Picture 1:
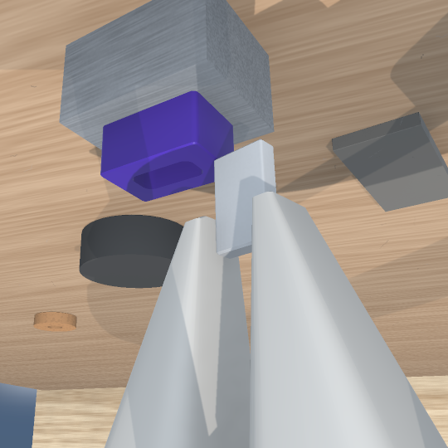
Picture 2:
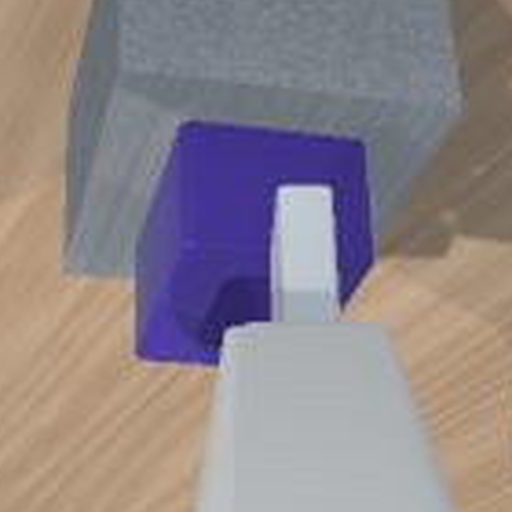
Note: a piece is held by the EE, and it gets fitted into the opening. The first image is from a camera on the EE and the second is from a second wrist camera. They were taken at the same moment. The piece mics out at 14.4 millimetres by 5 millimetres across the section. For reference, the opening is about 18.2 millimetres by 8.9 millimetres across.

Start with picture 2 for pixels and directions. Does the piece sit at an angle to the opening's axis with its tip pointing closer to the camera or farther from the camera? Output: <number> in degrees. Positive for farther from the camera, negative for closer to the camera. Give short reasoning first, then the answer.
If it were straight, the piece would be seen about 61° from end-on
It's seen about 61° from end-on
Its back end leans 61 - 61 = 0°
Final answer: 0

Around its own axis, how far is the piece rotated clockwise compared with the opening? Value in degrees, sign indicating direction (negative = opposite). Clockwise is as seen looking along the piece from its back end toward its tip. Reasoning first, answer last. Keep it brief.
Across its tip, its midline runs from (278, 220) to (320, 220)
Matched to the opening, that would run from (279, 218) to (319, 222)
So it's rolled about 12° counterclockwise
Final answer: -12

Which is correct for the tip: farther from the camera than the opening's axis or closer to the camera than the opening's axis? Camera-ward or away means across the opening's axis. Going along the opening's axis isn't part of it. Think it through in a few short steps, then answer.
Picture 2: tip at (299, 220), opening at (247, 314)
Picture 1: tip at (242, 152), opening at (167, 175)
Let g be the gap along the axis, d the offset away from picture 2's camera, and s the offset to the right in picture 2
s ≈ 5.7 mm
In picture 2 it looks -8.9 mm out along the axis: 0.9 g + 0.43 d - 0.01 s = -8.9
In picture 1 it looks 17.8 mm across the axis (right is positive): -0.64 d + 0.77 s = 17.8
Solving: g = 0.2 mm, d = -21.0 mm
Final answer: Closer

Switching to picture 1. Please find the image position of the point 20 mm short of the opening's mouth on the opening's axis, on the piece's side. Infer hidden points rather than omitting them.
(166, 248)

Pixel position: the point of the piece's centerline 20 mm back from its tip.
(246, 230)

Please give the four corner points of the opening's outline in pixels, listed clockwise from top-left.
(128, 178), (188, 159), (206, 173), (148, 190)

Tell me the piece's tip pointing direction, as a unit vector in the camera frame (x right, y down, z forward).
[0.01, -0.93, 0.36]

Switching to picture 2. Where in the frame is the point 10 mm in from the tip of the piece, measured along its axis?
(304, 315)

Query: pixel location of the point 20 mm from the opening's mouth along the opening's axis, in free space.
(251, 489)

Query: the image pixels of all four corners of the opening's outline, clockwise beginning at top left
(226, 273), (309, 281), (265, 351), (190, 345)

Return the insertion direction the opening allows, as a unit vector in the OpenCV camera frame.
[0.02, -0.94, 0.35]

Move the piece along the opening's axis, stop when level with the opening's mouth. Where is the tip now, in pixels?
(299, 219)

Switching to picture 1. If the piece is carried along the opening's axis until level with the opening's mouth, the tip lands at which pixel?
(242, 151)

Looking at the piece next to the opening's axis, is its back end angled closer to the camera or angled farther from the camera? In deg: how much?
0°

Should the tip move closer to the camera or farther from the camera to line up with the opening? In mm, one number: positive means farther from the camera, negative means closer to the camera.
11.1

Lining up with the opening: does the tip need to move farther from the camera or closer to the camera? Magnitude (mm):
Farther, 11.1 mm
